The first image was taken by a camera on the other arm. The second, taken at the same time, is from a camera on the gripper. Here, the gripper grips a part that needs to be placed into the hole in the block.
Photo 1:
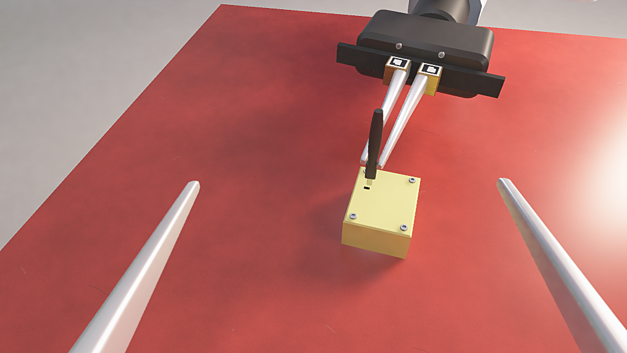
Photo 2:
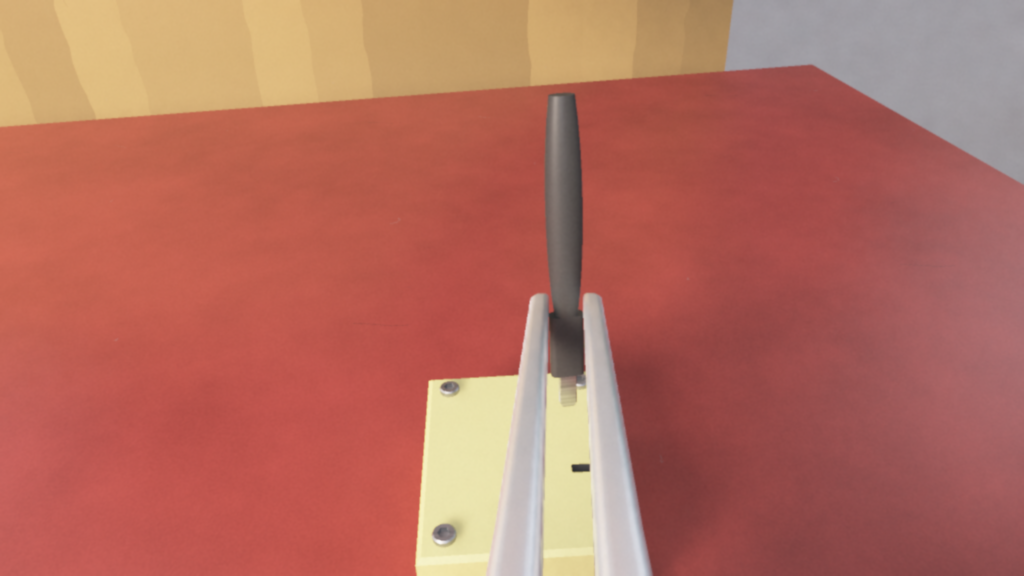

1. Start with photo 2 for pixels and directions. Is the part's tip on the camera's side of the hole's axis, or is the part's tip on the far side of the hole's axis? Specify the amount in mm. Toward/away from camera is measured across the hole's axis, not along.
far side, 7 mm

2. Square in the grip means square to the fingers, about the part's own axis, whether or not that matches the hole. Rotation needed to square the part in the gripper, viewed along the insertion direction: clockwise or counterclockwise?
Clockwise

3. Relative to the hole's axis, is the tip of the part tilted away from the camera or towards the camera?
towards

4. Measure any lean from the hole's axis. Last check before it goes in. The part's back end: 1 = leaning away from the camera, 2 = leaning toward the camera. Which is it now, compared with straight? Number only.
1

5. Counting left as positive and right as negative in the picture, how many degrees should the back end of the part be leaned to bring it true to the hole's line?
-1.7°

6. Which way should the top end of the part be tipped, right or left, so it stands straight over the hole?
It should be tipped right.

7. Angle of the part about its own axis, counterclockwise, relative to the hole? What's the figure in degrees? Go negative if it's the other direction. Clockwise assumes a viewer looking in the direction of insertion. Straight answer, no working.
5.4
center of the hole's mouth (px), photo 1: (366, 188)
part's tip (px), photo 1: (369, 184)
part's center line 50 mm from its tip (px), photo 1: (376, 132)
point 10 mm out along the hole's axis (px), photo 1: (368, 177)
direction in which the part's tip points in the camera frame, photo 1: [0.03, 0.60, 0.80]
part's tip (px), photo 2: (567, 404)
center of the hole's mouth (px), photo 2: (580, 467)
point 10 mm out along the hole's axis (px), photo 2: (581, 434)
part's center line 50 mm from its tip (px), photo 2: (563, 183)
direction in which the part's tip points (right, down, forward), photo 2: [0.05, 0.91, 0.41]
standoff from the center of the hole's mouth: 12 mm
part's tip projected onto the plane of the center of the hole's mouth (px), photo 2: (567, 442)
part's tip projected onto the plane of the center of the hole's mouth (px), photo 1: (367, 196)
